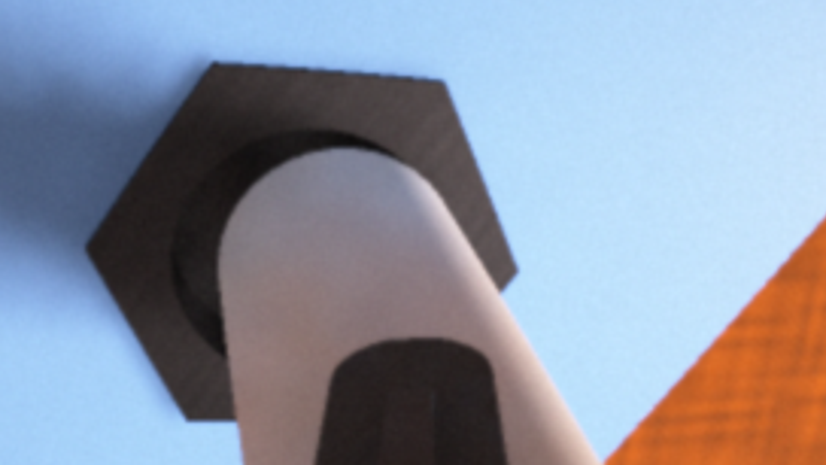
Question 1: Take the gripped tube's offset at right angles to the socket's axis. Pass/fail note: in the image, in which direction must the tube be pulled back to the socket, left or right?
Left
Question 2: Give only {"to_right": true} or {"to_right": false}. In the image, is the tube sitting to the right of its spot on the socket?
{"to_right": true}
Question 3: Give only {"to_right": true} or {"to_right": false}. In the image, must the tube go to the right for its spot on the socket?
{"to_right": false}
